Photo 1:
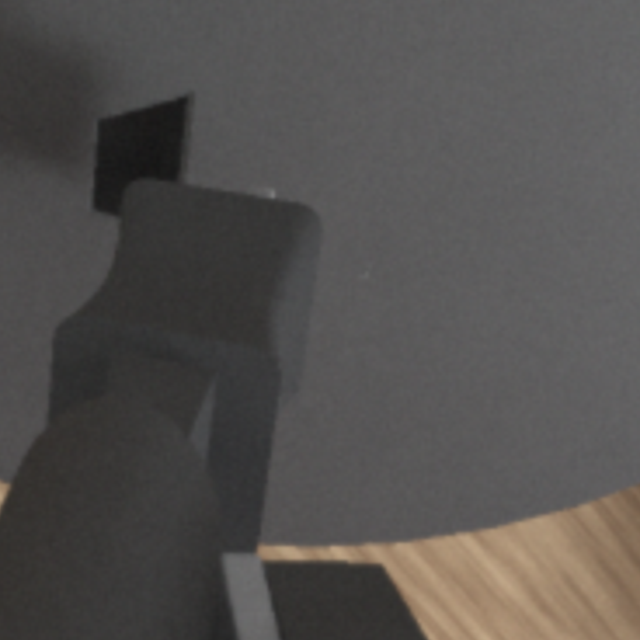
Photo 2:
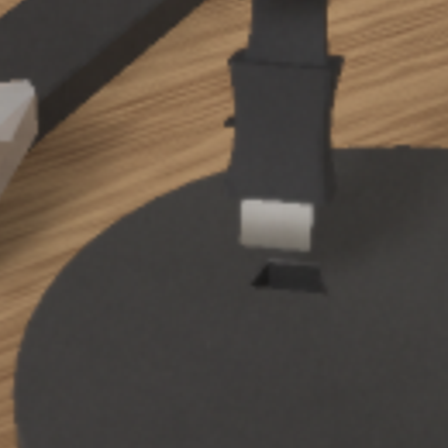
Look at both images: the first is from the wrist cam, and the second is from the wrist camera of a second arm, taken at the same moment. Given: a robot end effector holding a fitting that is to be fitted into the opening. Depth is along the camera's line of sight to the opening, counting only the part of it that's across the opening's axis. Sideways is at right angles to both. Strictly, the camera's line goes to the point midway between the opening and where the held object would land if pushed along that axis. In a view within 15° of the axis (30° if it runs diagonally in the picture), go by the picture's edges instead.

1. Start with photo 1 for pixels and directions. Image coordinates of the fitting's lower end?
(230, 241)

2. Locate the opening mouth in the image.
(138, 168)

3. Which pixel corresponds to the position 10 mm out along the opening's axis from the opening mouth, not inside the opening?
(163, 235)

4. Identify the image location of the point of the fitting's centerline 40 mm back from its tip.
(94, 611)

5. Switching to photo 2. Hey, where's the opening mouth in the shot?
(290, 275)

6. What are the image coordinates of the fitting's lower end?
(277, 243)

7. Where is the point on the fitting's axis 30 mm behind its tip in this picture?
(289, 19)

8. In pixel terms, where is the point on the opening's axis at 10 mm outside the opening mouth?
(291, 214)

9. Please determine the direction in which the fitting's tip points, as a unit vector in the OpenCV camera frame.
[-0.04, 0.99, 0.14]

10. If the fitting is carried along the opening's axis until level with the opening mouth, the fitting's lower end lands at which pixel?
(276, 295)

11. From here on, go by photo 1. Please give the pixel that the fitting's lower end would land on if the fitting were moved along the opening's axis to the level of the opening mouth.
(205, 184)

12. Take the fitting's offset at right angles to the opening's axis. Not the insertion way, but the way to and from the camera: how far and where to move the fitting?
3 mm closer to the camera

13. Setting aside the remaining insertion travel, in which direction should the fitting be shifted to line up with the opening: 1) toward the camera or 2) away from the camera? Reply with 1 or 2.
1

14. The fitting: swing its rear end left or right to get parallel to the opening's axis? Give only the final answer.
right

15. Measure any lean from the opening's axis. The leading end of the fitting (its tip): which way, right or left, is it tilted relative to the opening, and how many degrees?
Right, 19°

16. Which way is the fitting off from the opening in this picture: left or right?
right
